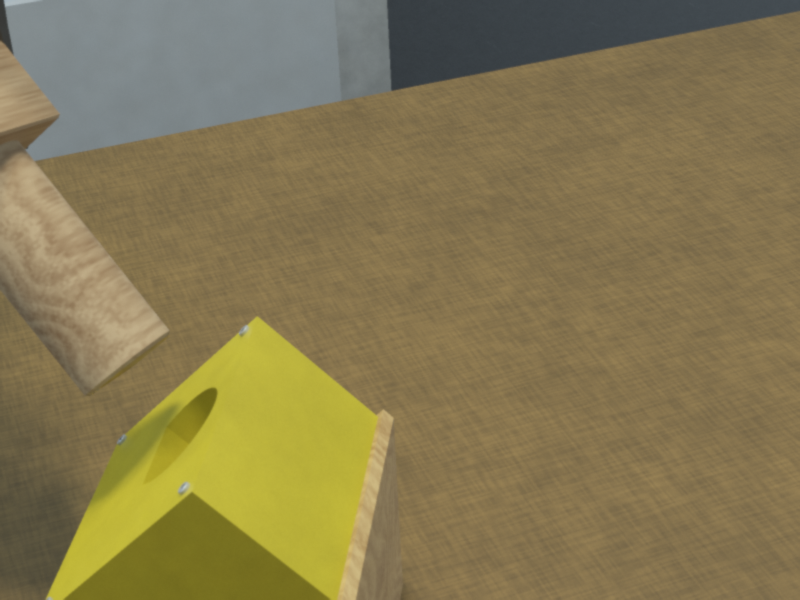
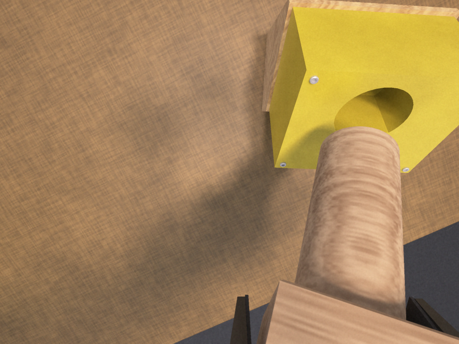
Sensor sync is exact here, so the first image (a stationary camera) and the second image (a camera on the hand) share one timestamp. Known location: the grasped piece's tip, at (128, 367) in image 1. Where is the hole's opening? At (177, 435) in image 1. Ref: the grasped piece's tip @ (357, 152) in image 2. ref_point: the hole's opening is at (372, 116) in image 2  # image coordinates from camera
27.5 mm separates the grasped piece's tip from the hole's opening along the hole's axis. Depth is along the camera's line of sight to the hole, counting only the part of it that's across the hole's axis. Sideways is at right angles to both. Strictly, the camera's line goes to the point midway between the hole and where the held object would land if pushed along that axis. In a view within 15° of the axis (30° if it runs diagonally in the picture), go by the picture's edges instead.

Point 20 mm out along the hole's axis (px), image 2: (381, 141)
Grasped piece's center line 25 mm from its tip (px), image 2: (354, 187)
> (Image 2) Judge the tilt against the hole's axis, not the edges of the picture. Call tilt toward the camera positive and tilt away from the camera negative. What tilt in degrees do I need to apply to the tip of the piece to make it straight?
+13°
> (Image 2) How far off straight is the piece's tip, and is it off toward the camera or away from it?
13°, away from the camera
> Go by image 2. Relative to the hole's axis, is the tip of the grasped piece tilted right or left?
Right
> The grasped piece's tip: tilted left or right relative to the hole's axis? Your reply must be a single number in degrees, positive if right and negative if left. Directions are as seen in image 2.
+13
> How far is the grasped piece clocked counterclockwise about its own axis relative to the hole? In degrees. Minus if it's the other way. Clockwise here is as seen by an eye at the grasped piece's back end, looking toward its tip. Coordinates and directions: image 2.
+4
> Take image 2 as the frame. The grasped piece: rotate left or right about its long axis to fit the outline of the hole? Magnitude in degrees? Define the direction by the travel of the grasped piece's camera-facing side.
4° right
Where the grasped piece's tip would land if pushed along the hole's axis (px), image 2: (346, 116)
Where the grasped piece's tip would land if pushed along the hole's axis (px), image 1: (185, 412)
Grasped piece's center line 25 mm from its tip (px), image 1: (85, 314)
